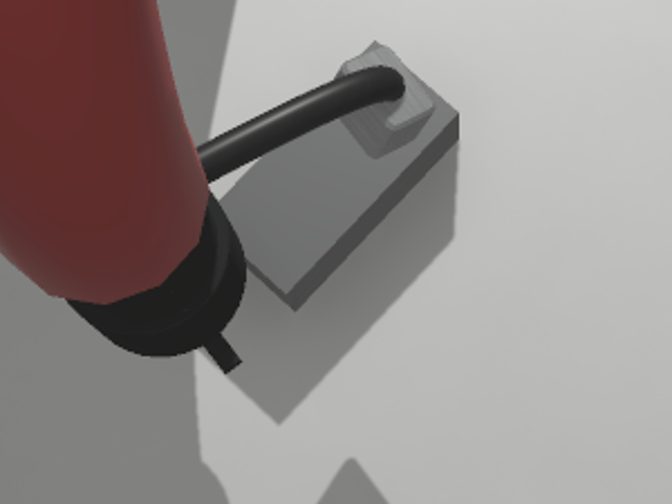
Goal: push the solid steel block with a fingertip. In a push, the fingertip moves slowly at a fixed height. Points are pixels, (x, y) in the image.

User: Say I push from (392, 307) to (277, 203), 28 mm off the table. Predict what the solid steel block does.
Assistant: It slides, and turns clockwise by about 35° (seen from above).
